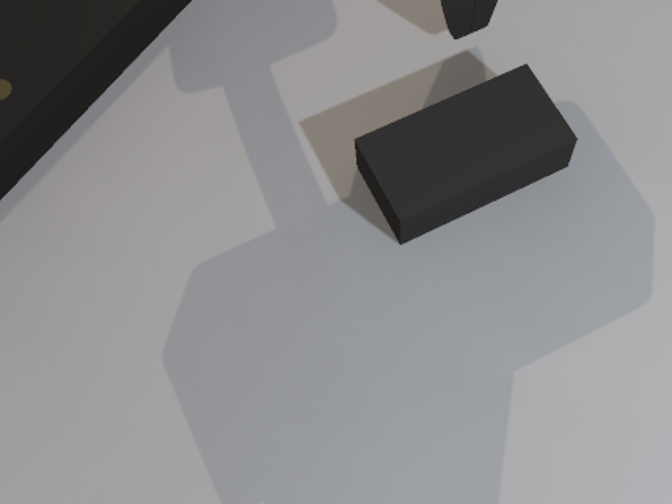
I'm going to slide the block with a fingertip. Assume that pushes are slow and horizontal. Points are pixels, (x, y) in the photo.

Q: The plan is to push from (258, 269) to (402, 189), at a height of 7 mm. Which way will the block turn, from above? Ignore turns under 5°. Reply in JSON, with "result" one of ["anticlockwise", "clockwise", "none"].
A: {"result": "none"}
